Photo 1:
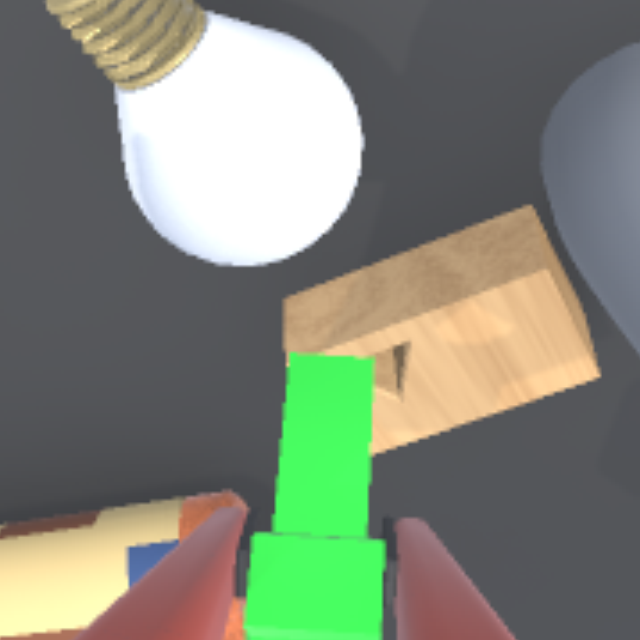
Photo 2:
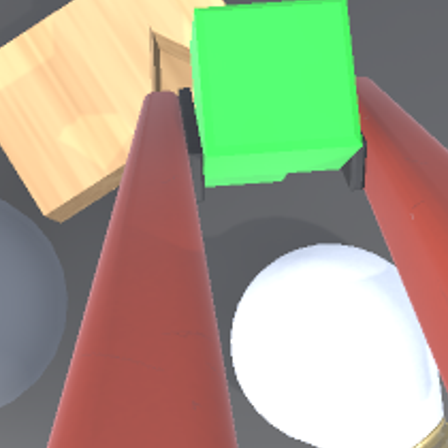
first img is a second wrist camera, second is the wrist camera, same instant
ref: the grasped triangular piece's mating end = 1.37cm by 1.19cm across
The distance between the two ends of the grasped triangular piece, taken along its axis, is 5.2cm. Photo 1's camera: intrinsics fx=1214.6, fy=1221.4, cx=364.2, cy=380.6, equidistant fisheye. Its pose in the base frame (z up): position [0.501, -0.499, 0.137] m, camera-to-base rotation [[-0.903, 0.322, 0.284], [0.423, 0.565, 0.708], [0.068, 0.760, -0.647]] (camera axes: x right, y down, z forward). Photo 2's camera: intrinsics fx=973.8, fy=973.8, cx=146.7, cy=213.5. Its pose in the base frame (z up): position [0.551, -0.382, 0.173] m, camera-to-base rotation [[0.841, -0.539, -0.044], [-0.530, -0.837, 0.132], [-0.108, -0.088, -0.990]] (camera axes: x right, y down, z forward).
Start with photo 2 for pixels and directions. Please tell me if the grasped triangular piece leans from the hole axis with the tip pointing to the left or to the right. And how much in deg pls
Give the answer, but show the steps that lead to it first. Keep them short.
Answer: Tip at (239, 161)
50 mm back along its center line: (275, 79)
If it were straight, that would be at (234, 103)
The difference has a component of 42.0 px to the right
At about 8.33 px/mm, that's 42.0 / 8.33 = 5.0 mm
Its tail end leans asin(5.0 / 50) = 6° that way, so its tip points to the left
Answer: 6° left
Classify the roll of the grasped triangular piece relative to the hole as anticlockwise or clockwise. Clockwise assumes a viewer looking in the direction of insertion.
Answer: Clockwise
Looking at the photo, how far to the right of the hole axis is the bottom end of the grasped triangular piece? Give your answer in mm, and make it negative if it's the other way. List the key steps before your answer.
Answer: Tip at (239, 161), hole at (176, 67)
Gap along the axis ≈ 18.7 mm
Pushed straight in, it lands at (241, 175)
Its miss has a component of 63.5 px to the right
Scale that way ≈ 5.21 px/mm
Offset = 63.5 / 5.21 = 12.2 mm
Answer: 12.2
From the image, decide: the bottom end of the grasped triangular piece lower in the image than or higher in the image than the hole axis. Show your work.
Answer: Tip at (239, 161), hole at (176, 67)
Gap along the axis ≈ 18.7 mm
Pushed straight in, it lands at (241, 175)
Its miss has a component of 109.4 px toward the bottom of the picture
Scale that way ≈ 5.14 px/mm
Offset = 109.4 / 5.14 = 21.3 mm
Answer: Lower
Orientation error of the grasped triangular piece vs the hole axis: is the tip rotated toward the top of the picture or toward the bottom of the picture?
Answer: Down
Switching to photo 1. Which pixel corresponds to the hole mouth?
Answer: (379, 372)
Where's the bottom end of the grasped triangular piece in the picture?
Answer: (331, 370)
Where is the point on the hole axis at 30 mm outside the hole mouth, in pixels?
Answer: (392, 503)
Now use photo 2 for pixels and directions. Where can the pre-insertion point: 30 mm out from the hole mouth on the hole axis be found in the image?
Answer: (162, 23)
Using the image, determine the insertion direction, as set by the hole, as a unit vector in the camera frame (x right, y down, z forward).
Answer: [0.11, 0.09, 0.99]
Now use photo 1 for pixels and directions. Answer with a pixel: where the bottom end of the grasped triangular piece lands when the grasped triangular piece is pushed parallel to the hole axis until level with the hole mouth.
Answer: (326, 289)
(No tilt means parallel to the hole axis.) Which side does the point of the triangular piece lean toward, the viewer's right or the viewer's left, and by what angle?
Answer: The viewer's right, 6°
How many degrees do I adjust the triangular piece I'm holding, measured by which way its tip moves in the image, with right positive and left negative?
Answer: -6°
